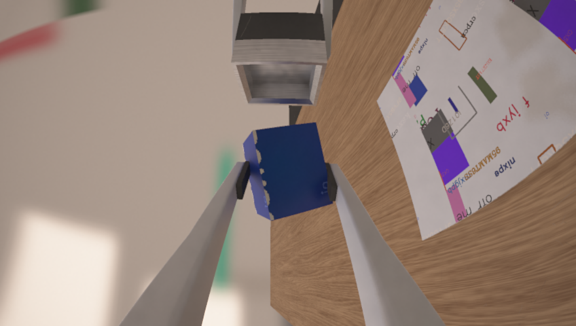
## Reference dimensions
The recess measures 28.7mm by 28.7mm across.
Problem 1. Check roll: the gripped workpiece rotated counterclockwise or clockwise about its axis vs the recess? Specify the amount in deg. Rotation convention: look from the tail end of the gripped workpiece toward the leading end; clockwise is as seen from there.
clockwise, 18°
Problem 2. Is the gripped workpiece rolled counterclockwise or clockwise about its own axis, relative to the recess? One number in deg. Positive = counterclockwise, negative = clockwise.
-18
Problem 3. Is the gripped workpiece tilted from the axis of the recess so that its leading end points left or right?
left
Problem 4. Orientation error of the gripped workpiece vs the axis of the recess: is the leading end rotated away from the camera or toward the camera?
toward
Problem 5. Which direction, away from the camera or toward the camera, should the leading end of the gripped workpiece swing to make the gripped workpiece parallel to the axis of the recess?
away
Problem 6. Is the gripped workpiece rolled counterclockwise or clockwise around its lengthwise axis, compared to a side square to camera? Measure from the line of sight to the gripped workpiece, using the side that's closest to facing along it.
clockwise
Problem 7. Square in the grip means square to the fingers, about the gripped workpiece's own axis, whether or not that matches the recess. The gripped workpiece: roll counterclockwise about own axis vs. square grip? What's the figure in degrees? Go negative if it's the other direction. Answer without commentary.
-19
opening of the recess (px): (279, 86)
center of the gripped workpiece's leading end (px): (276, 133)
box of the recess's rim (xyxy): [241, 67, 316, 102]
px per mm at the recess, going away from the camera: 1.2
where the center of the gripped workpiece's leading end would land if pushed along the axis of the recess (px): (277, 88)
